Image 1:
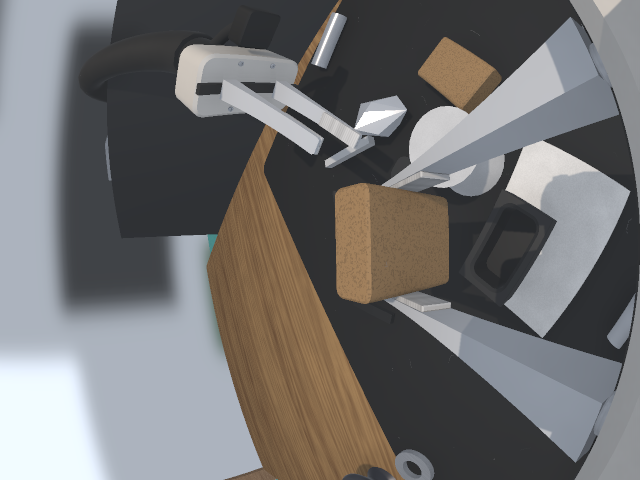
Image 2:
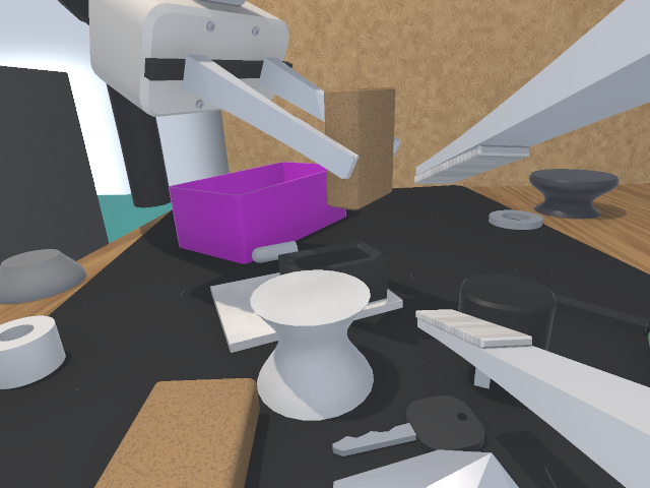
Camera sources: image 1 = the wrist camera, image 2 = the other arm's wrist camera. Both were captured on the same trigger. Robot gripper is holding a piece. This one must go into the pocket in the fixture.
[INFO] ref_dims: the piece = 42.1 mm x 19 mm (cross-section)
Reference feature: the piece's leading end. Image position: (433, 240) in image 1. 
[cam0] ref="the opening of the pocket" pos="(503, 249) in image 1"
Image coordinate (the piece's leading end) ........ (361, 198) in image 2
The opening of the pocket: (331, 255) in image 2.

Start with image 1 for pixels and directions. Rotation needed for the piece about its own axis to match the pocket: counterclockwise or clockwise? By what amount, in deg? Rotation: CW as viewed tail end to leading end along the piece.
33 degrees clockwise
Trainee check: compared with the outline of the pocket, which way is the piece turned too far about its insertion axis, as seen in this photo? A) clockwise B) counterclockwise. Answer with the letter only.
B
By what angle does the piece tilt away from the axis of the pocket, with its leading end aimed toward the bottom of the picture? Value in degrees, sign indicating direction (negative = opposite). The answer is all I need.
2
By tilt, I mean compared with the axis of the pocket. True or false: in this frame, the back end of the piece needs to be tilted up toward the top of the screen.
False
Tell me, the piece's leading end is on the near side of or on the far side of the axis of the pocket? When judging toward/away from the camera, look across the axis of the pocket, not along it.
Far side
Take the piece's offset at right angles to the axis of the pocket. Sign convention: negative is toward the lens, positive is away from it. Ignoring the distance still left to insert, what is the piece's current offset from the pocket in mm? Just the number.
23.9
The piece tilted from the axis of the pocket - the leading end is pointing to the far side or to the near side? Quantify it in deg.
1 degree to the near side
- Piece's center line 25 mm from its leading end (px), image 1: (402, 241)
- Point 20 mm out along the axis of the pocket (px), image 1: (493, 251)
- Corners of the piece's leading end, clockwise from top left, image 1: (418, 202), (446, 198), (448, 282), (420, 279)
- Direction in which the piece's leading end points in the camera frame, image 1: [0.83, -0.02, 0.55]
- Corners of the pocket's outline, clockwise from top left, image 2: (290, 256), (356, 243), (374, 255), (302, 269)
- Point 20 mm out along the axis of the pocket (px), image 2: (330, 224)
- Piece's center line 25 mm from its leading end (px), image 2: (361, 151)
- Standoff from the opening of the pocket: 39.8 mm
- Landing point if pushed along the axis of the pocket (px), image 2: (361, 267)
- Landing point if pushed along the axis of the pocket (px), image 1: (465, 237)
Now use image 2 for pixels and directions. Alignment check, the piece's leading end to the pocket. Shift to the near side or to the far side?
Far side
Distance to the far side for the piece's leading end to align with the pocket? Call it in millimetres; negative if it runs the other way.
19.0
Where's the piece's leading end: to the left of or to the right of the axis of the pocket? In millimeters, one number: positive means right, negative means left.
17.7
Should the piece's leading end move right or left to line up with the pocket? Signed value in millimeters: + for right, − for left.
-17.7
